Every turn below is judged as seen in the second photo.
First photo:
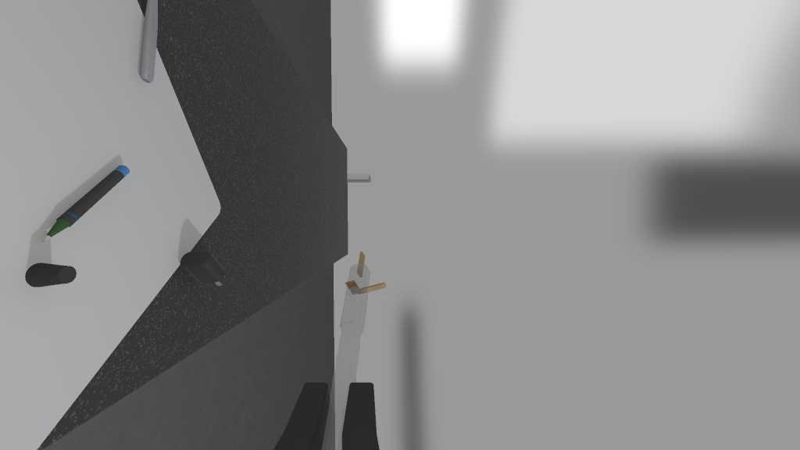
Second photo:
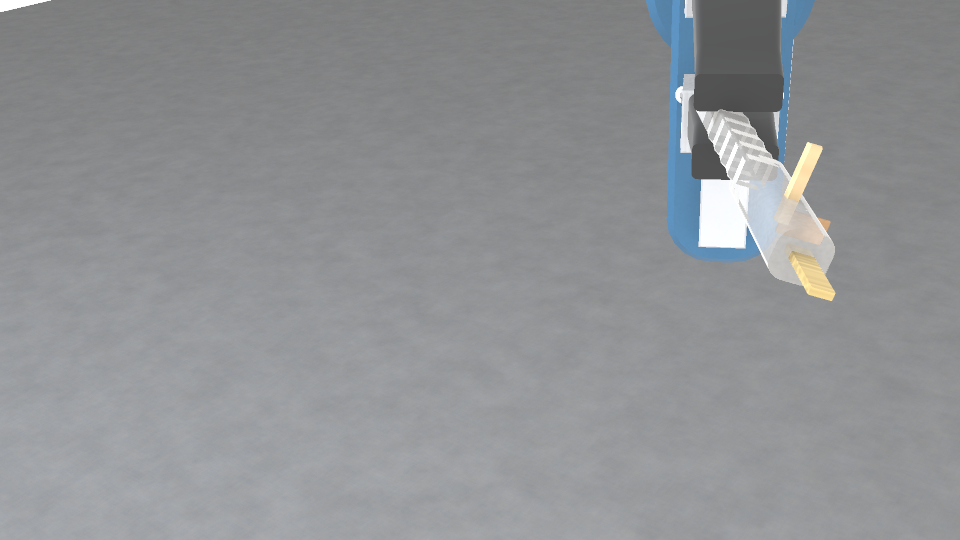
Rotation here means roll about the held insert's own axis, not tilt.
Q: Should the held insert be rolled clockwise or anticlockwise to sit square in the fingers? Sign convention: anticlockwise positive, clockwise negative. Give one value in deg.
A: 19.2

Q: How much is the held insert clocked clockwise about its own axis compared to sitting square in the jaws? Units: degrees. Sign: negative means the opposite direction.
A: 19.2
